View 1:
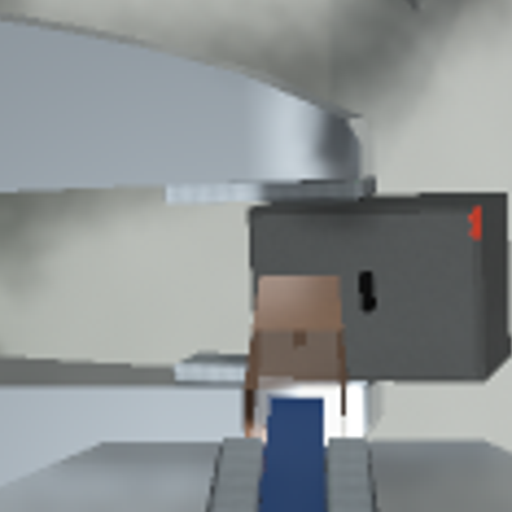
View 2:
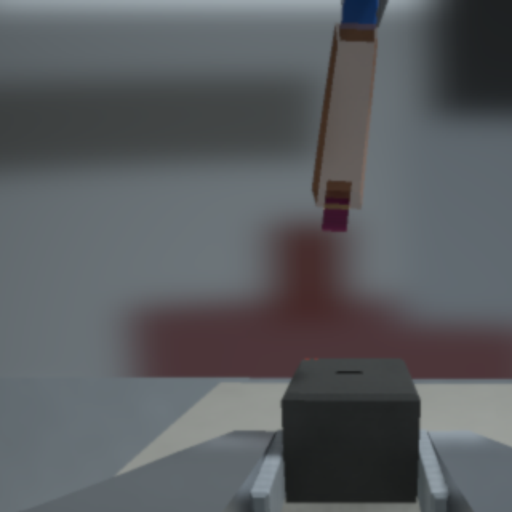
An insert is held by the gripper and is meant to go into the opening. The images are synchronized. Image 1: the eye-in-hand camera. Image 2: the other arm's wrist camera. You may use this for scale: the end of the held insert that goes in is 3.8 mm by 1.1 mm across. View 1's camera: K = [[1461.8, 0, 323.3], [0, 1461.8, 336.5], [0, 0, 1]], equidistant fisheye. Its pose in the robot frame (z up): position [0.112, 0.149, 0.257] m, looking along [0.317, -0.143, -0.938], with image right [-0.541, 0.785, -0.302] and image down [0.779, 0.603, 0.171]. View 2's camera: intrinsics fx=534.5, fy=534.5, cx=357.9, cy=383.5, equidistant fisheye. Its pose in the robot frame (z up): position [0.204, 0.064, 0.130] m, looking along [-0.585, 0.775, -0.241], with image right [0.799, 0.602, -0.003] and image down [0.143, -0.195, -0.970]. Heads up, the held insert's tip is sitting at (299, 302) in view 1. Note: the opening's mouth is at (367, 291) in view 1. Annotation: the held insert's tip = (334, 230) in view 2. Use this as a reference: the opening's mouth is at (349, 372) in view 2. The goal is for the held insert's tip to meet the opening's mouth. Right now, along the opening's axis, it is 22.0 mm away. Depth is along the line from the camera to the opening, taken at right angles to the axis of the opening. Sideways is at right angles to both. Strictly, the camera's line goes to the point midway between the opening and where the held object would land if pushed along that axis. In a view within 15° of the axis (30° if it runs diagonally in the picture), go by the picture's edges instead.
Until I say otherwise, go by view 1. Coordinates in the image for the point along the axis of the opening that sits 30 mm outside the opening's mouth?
(271, 343)
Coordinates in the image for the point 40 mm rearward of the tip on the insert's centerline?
(296, 448)
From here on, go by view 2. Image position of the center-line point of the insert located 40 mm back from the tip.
(357, 31)
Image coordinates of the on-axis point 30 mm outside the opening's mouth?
(349, 178)
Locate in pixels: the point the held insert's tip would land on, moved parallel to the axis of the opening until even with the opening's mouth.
(334, 372)
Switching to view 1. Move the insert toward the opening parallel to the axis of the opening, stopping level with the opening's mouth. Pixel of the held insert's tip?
(366, 270)
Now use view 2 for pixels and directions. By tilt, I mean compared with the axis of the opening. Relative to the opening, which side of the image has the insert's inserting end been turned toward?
Left
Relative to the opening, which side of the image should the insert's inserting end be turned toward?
Right
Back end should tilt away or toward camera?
toward
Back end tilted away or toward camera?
away
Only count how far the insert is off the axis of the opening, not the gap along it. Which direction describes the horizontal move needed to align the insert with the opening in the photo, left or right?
Right
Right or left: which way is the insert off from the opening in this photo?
It's off to the left.
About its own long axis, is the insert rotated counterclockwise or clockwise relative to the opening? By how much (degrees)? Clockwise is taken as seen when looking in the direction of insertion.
Unclear from this view: probably between 21° clockwise and 8° counterclockwise. I'd look again from closer, or from another side.
